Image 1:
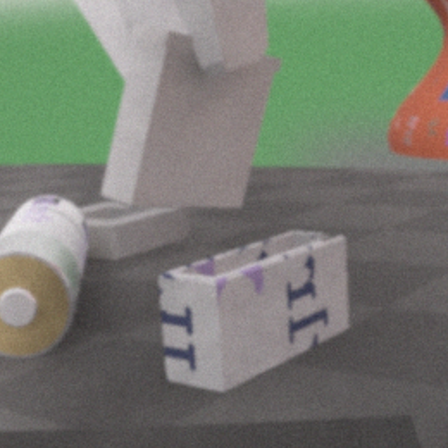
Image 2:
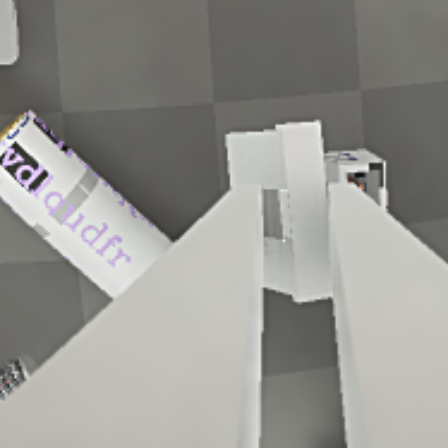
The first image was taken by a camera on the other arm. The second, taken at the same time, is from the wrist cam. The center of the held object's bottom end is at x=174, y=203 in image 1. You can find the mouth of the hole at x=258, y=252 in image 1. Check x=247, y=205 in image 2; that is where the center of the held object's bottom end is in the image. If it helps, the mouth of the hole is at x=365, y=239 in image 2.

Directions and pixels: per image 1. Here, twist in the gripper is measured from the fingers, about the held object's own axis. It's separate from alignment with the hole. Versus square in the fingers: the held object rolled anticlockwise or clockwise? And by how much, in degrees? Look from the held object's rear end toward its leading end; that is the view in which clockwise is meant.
Anticlockwise, 4°

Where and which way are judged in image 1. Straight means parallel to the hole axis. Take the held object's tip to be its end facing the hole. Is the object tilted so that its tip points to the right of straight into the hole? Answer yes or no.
no

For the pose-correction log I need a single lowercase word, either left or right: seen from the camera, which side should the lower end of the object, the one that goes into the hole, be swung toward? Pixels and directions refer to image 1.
right

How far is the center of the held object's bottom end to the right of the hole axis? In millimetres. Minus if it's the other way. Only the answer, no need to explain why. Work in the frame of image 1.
-10.3

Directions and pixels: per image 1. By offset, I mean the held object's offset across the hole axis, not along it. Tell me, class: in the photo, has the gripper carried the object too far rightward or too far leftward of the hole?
It has carried it too far leftward.

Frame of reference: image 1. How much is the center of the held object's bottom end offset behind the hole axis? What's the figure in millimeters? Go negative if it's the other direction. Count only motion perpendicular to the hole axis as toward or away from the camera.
19.6

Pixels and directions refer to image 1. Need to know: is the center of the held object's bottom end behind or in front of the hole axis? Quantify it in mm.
Behind, 19.6 mm
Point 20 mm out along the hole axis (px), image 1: x=249, y=84
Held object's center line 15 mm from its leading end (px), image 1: x=199, y=97
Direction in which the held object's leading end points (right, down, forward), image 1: [-0.24, 0.94, 0.25]
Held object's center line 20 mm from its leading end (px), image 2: x=300, y=210
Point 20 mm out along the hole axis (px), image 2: x=402, y=272
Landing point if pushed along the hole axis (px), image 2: x=244, y=200
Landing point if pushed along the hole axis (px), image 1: x=176, y=229
